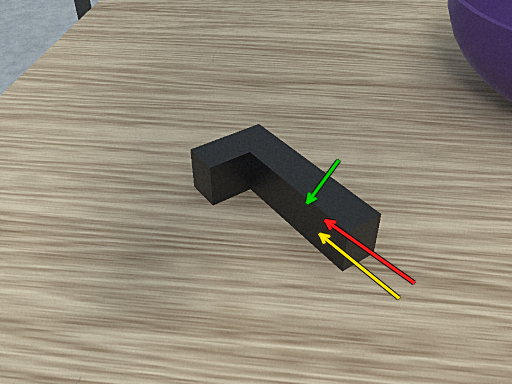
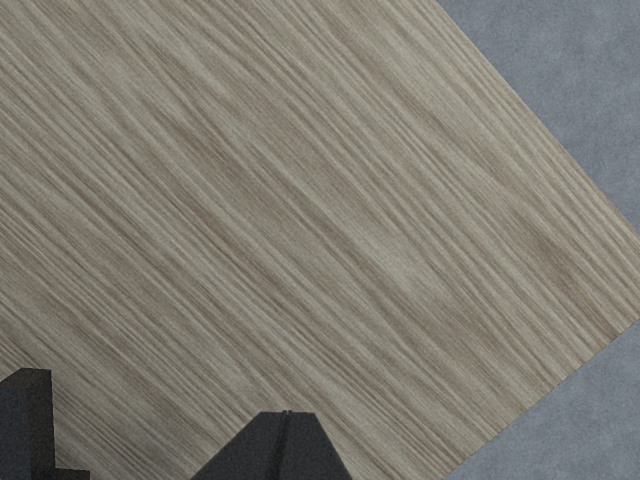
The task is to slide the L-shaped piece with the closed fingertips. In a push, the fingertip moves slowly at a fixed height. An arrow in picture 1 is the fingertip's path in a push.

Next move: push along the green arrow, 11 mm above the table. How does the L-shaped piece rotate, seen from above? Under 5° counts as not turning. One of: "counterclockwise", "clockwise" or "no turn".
clockwise
